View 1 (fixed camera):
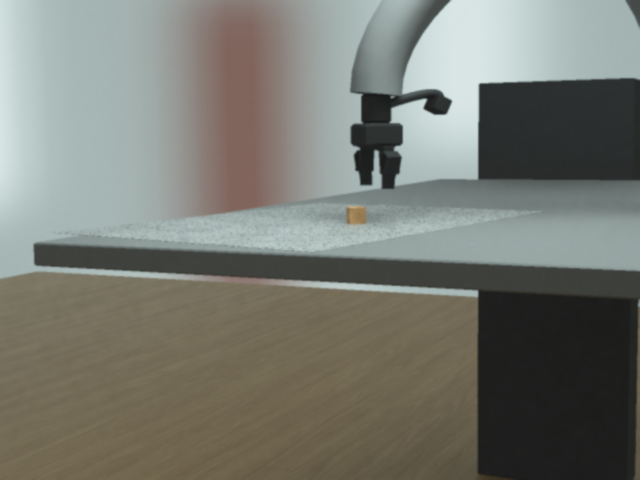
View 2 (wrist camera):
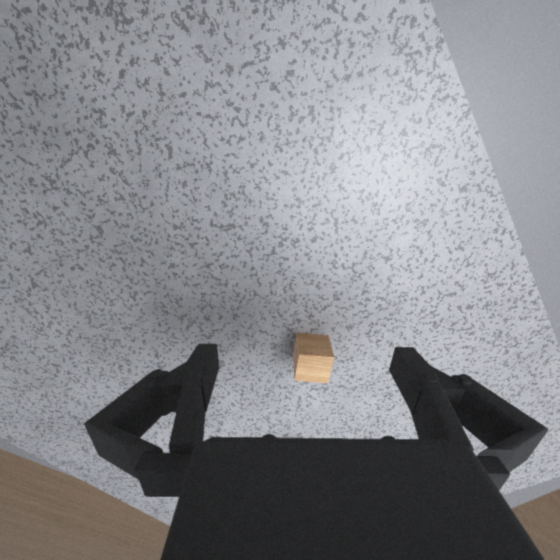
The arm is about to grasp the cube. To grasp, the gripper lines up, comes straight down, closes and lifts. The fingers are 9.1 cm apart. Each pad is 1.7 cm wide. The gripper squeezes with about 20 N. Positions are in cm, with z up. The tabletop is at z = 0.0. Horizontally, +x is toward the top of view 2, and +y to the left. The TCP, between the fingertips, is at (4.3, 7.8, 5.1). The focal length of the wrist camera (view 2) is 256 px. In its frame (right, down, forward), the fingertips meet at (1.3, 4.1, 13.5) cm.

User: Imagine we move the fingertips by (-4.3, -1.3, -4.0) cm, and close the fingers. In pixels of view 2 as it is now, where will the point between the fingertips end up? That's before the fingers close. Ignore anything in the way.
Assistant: (315, 365)

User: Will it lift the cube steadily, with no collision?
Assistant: Yes

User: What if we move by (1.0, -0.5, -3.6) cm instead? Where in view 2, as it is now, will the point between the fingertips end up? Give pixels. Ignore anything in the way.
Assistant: (308, 306)

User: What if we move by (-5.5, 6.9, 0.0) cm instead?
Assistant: (189, 426)
